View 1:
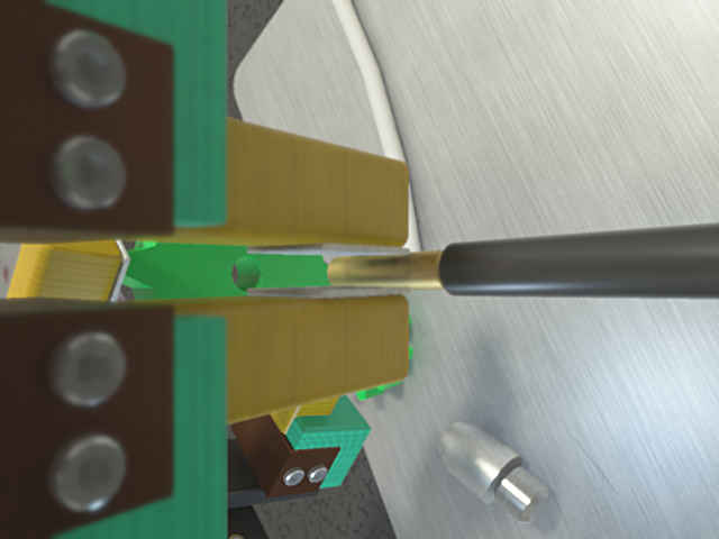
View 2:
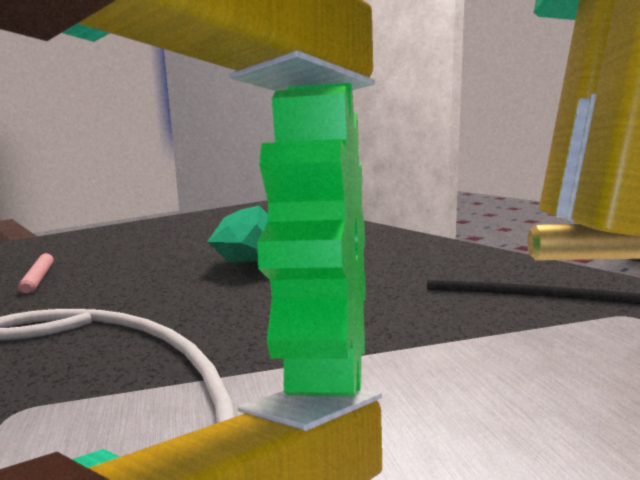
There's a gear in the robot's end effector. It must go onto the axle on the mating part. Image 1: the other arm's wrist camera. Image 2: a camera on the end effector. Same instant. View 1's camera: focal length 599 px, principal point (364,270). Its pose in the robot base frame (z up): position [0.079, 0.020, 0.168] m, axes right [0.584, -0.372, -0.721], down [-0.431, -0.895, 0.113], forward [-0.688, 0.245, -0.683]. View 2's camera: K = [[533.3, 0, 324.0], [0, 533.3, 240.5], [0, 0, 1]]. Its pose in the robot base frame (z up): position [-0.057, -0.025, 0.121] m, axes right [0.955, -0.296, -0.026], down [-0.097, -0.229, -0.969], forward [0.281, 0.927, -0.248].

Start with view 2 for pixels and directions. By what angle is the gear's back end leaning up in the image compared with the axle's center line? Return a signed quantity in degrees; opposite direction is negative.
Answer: 0
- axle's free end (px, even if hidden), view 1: (337,273)
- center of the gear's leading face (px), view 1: (247,273)
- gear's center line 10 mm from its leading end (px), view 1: (225,274)
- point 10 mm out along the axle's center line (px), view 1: (304,274)
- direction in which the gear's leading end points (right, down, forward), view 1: [0.66, -0.02, -0.75]
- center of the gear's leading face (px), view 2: (356,239)
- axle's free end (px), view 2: (530,242)
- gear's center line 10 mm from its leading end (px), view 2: (300,240)
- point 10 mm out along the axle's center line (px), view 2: (469,244)
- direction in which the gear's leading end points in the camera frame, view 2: [0.99, -0.03, -0.13]
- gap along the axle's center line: 29.3 mm
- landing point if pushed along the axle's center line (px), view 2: (529,235)
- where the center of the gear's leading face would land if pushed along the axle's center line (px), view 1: (332,270)
